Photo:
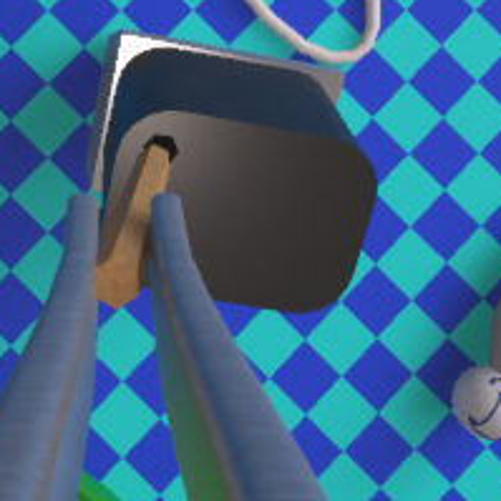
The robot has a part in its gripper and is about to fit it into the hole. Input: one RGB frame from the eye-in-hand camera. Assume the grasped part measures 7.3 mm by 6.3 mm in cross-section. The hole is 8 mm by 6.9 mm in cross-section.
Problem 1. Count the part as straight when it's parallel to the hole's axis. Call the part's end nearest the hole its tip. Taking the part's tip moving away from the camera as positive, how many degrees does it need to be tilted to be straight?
-13°

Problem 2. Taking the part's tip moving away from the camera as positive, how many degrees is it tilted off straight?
13°

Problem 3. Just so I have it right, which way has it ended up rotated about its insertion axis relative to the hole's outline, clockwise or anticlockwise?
Clockwise

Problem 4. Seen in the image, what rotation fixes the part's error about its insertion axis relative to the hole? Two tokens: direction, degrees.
anticlockwise 12

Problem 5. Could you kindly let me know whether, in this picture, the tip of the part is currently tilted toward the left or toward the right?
The tip is tilted toward the right.

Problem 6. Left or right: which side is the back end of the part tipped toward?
Left

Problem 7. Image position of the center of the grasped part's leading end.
(154, 160)

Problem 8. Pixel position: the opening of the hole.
(160, 149)

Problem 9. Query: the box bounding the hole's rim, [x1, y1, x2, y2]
[143, 134, 178, 165]

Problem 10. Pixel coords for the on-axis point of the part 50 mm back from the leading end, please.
(131, 229)

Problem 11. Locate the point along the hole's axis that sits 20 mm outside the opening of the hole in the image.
(165, 193)

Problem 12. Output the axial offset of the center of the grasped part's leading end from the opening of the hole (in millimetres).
1 mm

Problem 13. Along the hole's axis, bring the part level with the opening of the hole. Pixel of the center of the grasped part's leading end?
(154, 158)

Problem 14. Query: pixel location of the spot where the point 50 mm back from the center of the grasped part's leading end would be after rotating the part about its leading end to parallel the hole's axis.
(166, 293)

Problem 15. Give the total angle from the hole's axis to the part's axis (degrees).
14 deg
